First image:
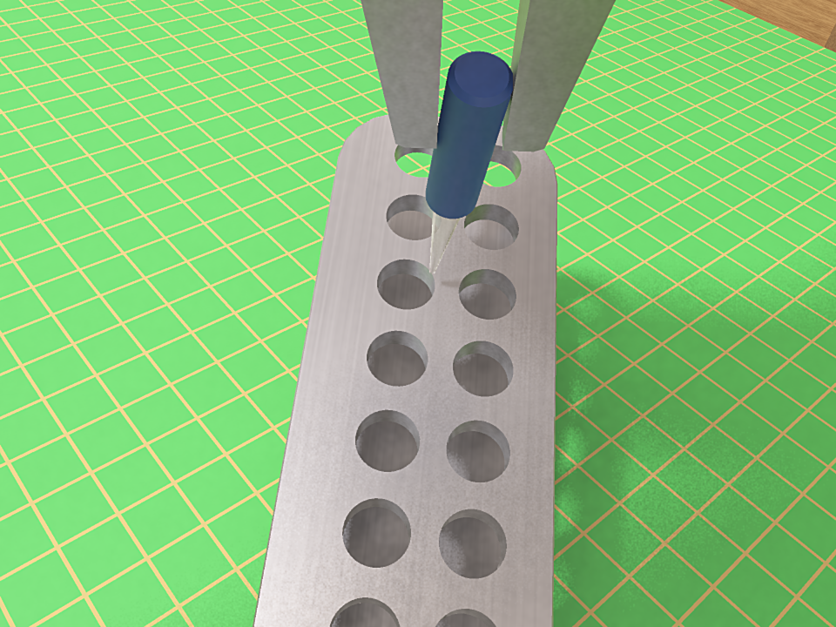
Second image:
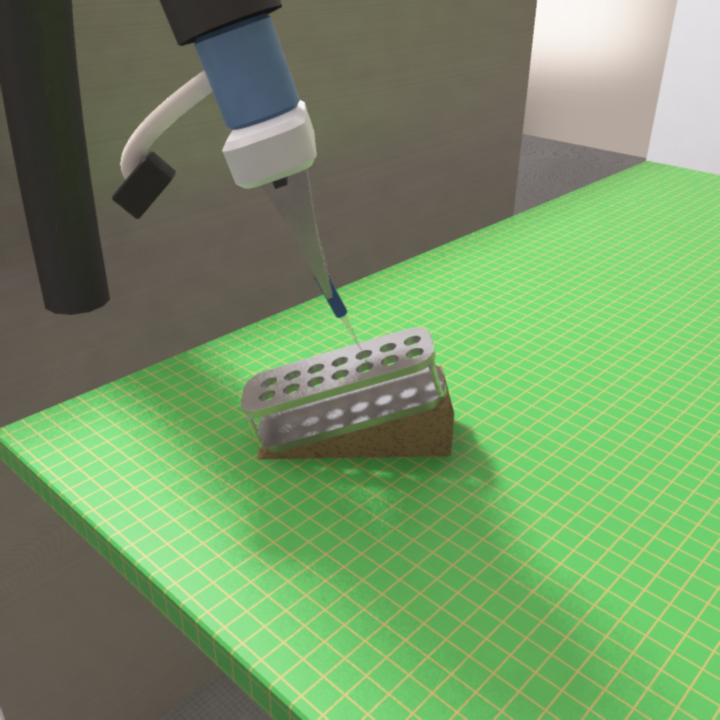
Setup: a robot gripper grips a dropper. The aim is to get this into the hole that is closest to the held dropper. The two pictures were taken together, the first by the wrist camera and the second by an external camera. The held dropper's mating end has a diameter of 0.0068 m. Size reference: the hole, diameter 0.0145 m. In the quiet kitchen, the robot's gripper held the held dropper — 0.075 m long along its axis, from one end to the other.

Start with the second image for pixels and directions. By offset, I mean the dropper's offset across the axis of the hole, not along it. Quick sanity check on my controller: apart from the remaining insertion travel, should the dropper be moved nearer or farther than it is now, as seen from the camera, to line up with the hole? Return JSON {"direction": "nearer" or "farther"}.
{"direction": "farther"}
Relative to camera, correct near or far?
Far
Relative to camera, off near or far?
Near
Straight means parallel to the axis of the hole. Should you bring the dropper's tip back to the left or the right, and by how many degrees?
The left, 8°
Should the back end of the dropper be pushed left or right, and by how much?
Right, 8°
